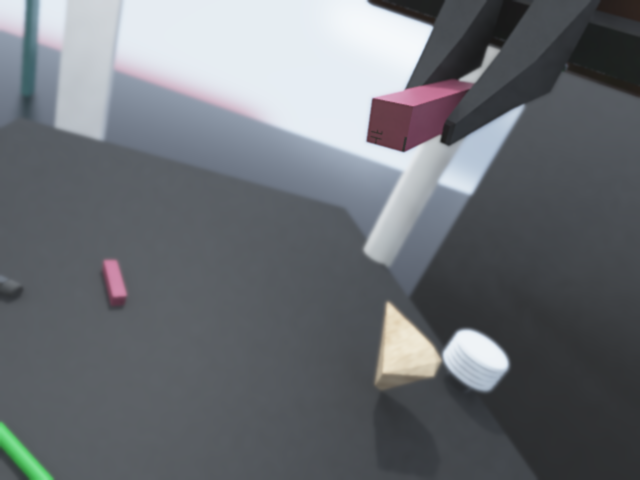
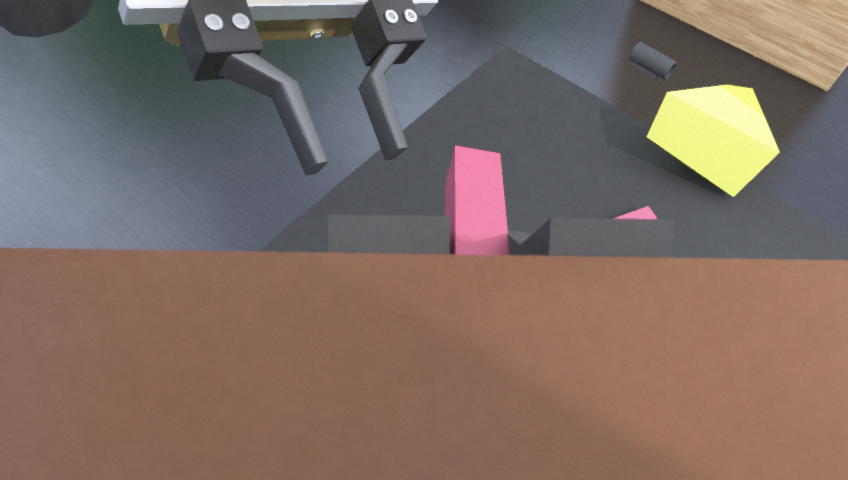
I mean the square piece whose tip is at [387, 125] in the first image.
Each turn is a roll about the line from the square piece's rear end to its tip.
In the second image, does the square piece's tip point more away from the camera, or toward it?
Away
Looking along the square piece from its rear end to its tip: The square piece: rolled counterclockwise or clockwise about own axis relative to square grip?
Clockwise
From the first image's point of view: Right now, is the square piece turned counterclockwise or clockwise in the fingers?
Counterclockwise
